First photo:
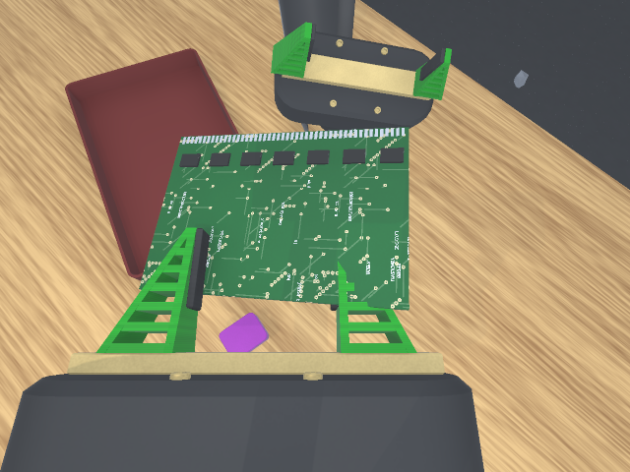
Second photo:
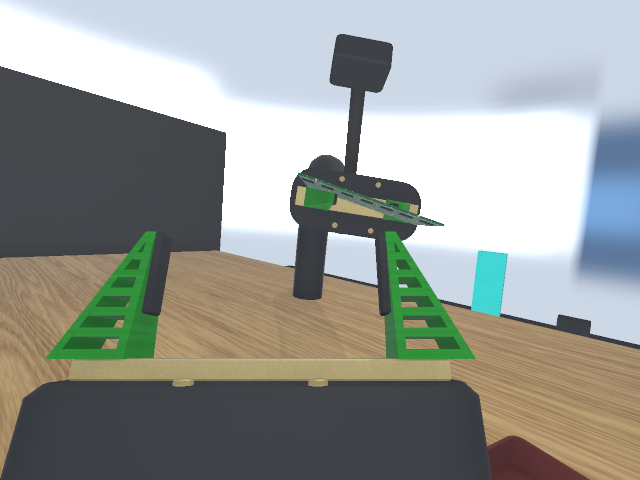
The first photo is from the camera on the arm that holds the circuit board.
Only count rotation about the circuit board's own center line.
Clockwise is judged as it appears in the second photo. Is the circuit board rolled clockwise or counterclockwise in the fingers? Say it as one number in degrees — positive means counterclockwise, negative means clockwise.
-10.9
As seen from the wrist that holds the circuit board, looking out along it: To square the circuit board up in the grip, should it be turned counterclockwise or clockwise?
Clockwise
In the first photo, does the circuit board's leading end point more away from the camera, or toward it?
Away
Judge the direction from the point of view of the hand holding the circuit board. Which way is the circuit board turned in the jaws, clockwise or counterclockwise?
Counterclockwise
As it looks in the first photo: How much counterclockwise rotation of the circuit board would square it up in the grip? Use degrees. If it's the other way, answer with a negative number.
-10.9
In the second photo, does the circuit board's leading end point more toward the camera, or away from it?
Toward
